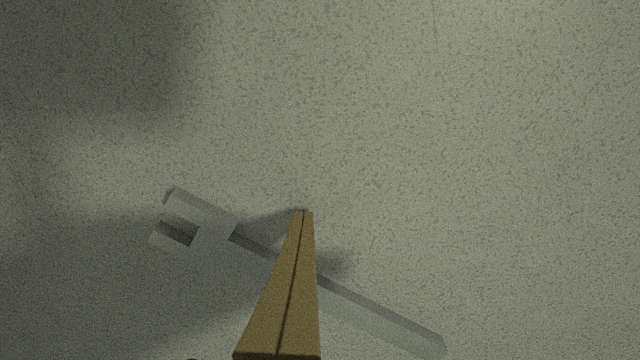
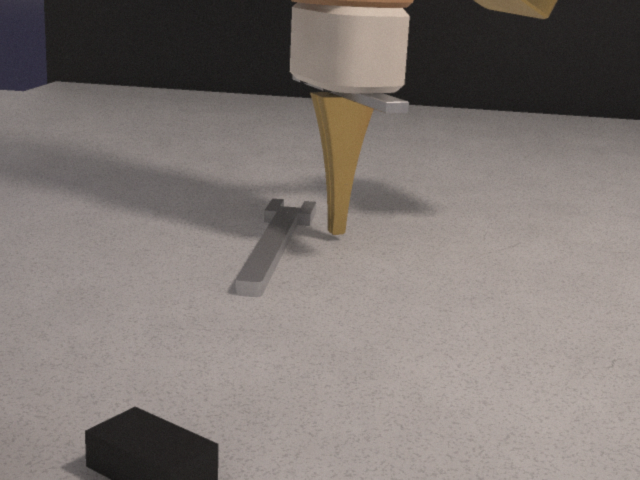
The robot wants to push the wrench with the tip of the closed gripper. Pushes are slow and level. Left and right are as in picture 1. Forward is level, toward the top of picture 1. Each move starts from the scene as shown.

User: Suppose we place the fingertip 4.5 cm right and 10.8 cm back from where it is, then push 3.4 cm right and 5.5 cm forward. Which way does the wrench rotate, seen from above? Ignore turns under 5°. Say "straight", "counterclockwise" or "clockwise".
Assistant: counterclockwise

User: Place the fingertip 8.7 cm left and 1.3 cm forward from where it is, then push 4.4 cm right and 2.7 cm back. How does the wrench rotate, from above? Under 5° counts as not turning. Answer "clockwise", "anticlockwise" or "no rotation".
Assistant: no rotation

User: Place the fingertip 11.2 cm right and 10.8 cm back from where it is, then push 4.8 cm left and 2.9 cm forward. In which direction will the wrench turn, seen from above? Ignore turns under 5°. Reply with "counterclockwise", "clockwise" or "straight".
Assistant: straight

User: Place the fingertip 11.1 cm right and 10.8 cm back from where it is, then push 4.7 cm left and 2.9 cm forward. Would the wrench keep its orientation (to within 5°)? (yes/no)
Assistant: yes

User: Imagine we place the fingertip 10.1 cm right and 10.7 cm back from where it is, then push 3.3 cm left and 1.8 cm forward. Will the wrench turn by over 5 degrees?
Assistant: No.
